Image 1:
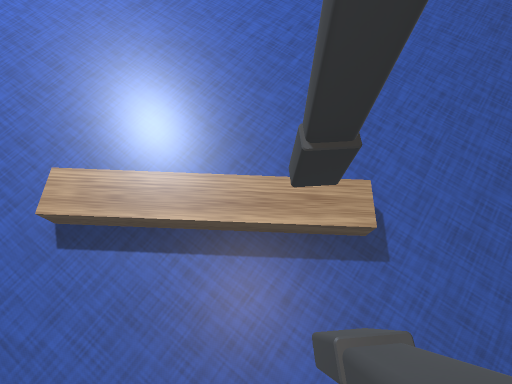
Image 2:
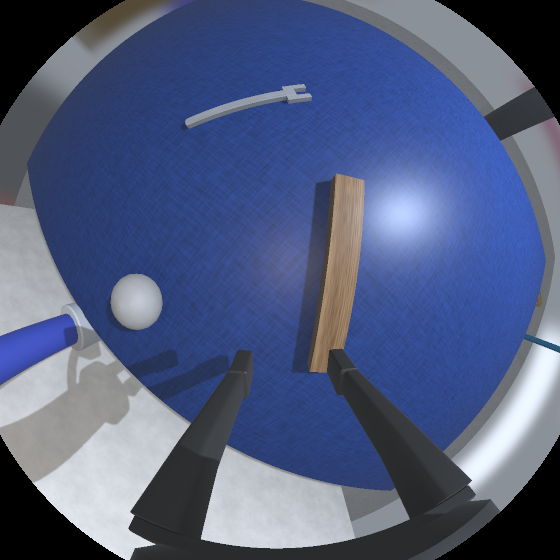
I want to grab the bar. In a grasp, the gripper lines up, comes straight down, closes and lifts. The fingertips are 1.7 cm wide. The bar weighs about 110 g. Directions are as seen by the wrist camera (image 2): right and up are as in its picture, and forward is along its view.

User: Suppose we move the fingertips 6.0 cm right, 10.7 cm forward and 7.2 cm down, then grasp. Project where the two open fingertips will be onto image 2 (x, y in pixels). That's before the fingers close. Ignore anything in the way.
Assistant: (311, 378) and (349, 375)

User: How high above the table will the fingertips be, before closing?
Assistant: 0.4 cm

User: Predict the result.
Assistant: The fingers miss it, and close on air.
